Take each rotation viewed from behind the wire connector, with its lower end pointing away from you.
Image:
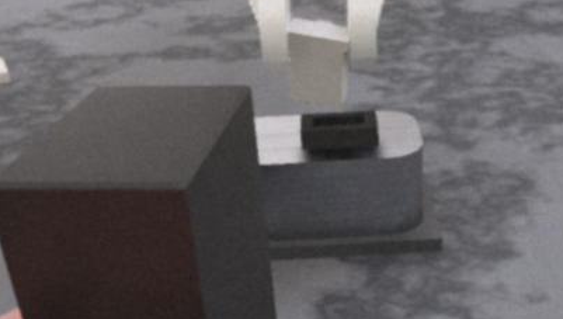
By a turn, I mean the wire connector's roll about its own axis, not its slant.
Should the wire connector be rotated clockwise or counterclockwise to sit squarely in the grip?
Counterclockwise
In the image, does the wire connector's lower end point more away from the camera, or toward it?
Away
